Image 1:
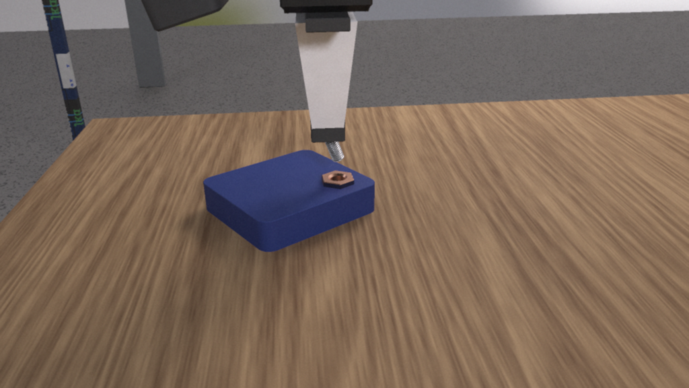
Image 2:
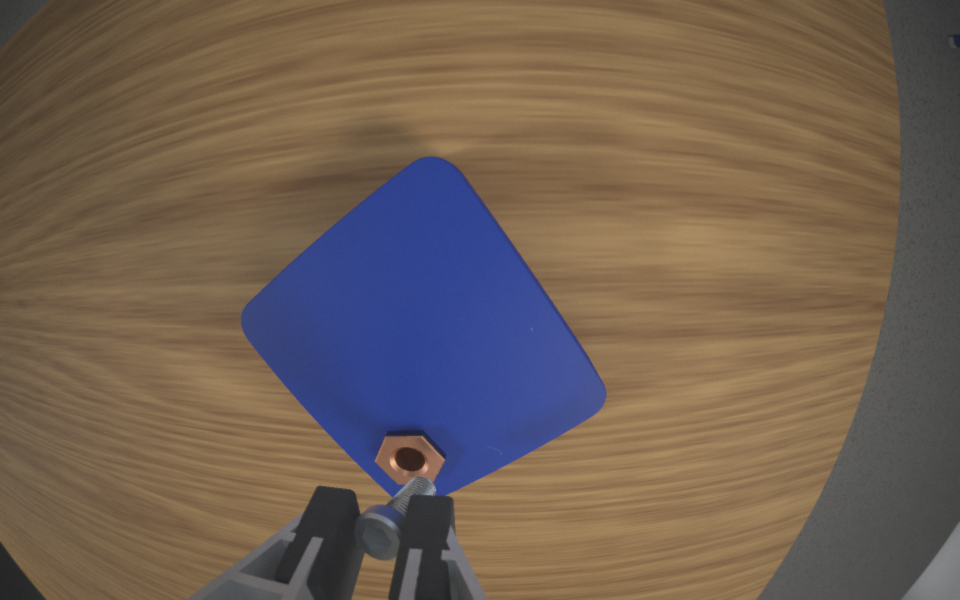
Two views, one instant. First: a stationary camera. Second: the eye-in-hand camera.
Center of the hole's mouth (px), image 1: [337, 177]
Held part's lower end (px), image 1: [338, 158]
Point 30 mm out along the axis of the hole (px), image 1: [336, 130]
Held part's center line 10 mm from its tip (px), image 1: [333, 145]
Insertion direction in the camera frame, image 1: [0.01, 0.90, 0.43]
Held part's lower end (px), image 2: [422, 488]
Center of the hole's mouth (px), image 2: [409, 462]
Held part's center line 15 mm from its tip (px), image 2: [400, 512]
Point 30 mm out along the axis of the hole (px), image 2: [389, 539]
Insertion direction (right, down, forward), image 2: [0.01, -0.28, 0.96]
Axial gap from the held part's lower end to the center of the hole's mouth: 10.2 mm
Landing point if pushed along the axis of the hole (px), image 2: [427, 465]
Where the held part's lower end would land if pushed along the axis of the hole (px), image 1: [338, 173]

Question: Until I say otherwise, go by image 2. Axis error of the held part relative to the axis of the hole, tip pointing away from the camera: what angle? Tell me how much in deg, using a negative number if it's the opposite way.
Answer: 14

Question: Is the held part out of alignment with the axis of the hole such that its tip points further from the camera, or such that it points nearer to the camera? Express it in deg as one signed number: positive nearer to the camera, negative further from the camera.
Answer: -14

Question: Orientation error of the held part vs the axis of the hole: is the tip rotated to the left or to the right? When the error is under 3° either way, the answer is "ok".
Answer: Right

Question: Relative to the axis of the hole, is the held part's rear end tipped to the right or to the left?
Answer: Left

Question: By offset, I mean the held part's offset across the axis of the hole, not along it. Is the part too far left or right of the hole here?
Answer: right

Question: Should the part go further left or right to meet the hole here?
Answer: left

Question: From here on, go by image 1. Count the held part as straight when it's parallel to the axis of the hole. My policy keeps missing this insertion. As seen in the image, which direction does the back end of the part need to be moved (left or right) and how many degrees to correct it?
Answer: Right, 17 degrees

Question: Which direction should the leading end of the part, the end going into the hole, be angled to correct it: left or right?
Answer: left
